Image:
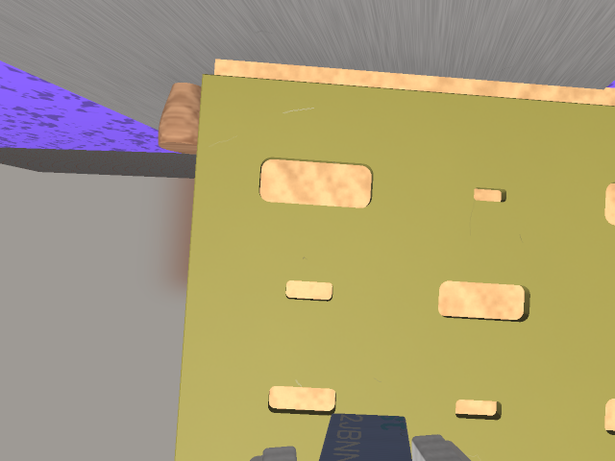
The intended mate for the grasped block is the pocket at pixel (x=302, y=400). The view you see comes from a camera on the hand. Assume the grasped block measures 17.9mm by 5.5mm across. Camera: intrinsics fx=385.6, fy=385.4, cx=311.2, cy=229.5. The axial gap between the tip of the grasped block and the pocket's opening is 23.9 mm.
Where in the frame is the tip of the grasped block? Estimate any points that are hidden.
[368, 424]

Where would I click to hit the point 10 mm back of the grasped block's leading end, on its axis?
[367, 446]

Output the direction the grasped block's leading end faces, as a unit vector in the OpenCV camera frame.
[0.17, 0.04, 0.98]

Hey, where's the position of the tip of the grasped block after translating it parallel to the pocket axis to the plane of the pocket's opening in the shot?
[354, 387]

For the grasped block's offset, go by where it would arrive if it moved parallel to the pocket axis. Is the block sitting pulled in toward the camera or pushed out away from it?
Pulled in toward the camera, 1 mm.

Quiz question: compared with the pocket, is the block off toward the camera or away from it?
Toward it

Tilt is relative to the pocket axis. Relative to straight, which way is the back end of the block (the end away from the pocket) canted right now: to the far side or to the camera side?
Camera side

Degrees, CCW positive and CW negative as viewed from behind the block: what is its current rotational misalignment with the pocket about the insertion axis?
5°

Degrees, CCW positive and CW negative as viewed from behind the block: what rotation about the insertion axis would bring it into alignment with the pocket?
-5°

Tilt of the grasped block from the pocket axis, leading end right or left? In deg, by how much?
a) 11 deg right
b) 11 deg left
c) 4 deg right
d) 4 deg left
a

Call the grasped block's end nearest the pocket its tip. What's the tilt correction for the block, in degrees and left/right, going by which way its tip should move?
11° left
